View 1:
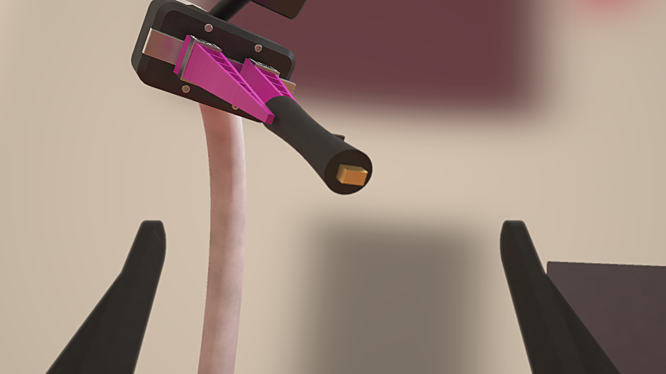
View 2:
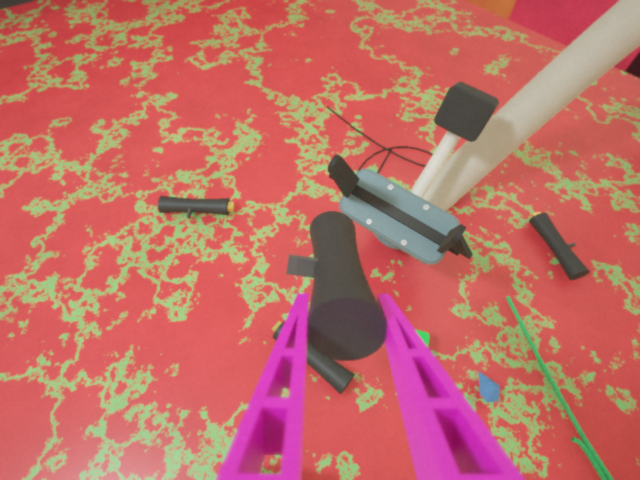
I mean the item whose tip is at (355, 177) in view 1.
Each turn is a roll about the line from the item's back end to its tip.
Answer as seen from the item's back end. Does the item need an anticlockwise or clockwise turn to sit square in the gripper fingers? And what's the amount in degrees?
9° anticlockwise
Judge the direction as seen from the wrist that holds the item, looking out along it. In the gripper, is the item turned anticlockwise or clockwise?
clockwise
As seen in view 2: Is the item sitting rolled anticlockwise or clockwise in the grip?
clockwise
